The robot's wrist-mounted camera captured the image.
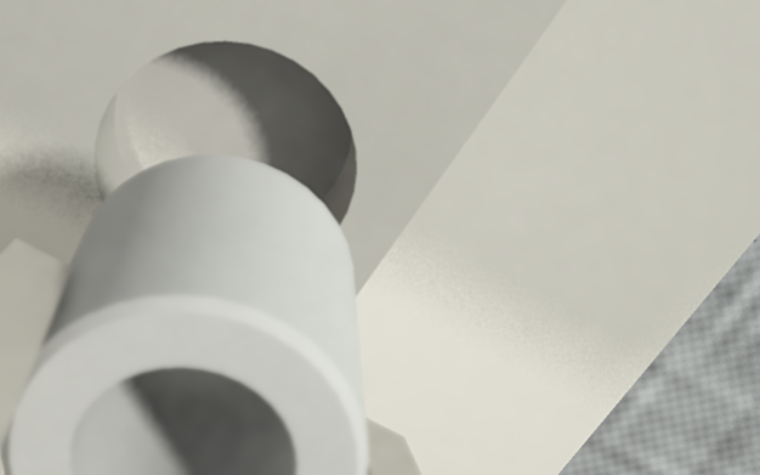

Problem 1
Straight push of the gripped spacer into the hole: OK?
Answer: Yes. It's lined up and straight, so push it straight in.
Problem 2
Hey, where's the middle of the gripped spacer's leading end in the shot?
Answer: (215, 283)
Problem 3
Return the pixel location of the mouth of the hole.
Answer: (225, 168)
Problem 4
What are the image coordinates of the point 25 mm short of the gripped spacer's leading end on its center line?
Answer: (184, 456)
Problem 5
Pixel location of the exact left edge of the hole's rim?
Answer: (94, 144)
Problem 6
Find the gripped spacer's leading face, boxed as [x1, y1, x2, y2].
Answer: [76, 155, 353, 401]
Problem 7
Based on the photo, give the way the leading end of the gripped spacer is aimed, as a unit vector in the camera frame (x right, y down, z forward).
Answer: [0.00, -0.33, 0.94]
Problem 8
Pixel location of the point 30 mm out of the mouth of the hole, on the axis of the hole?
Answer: (200, 298)
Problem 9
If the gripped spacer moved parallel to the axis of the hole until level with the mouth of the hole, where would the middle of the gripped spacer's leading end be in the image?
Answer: (232, 180)
